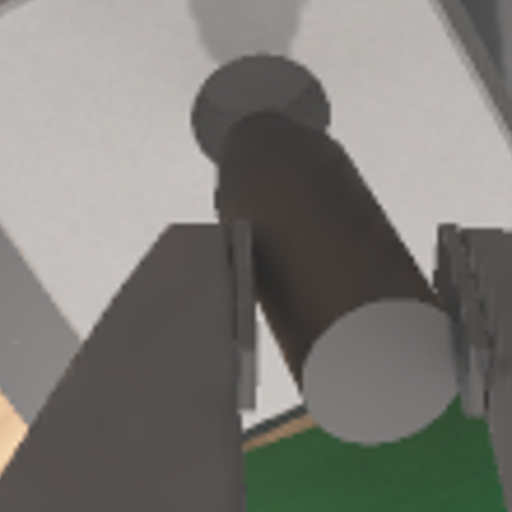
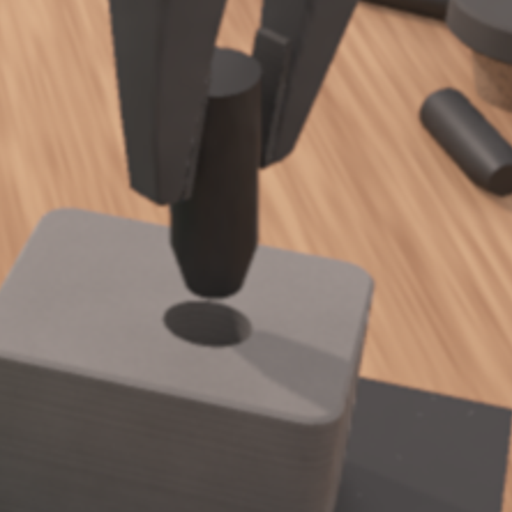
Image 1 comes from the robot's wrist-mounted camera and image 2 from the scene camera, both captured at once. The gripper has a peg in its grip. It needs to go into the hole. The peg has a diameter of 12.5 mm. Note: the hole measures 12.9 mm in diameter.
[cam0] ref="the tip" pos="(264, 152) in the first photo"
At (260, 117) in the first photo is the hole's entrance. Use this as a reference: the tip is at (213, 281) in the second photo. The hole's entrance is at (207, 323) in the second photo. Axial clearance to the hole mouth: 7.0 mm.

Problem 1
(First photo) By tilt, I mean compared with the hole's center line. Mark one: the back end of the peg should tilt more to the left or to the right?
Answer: left
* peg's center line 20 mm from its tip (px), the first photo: (325, 264)
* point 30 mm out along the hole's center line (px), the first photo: (283, 287)
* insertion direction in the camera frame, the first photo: [0.00, -0.47, 0.88]
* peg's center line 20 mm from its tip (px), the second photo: (213, 167)
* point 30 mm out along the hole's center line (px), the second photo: (232, 139)
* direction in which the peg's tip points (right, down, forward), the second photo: [0.09, 0.83, 0.54]
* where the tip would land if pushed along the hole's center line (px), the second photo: (208, 323)
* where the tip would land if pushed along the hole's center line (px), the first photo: (259, 117)
